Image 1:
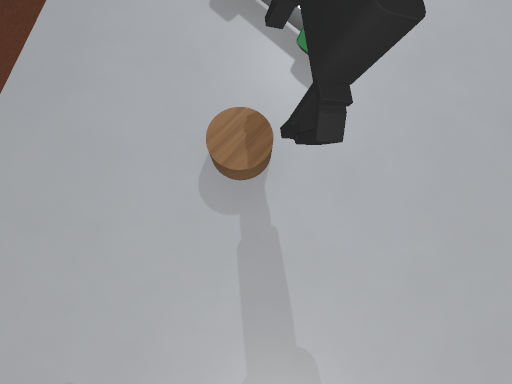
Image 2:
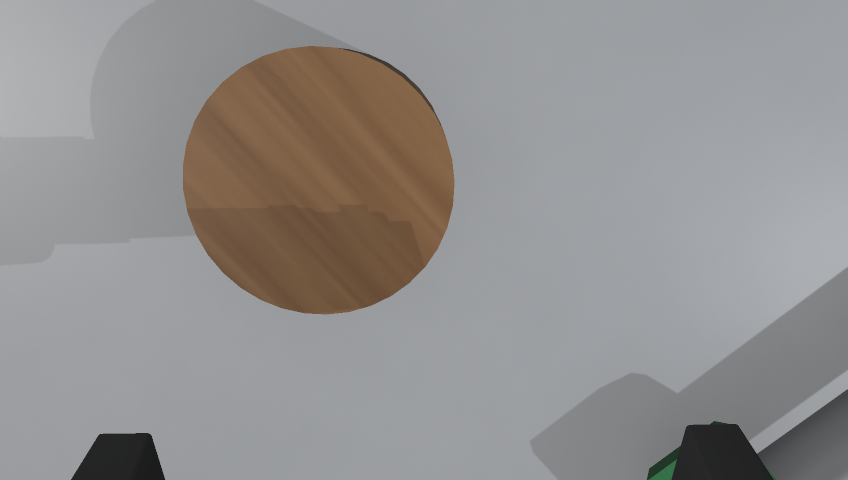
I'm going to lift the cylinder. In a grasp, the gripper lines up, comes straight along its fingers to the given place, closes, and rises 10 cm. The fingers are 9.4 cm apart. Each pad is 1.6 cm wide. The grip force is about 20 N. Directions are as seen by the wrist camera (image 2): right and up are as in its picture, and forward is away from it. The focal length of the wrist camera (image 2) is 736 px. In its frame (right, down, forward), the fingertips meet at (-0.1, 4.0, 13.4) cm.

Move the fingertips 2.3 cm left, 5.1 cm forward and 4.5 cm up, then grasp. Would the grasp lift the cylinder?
No

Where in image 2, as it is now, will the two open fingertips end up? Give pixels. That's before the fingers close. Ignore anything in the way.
(141, 223) and (517, 218)

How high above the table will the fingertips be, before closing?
3.8 cm

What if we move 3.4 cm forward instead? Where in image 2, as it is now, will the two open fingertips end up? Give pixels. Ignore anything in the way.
(213, 418) and (627, 412)

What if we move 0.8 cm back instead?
(143, 478) and (694, 469)

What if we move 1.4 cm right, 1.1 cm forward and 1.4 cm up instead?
(252, 373) and (729, 366)
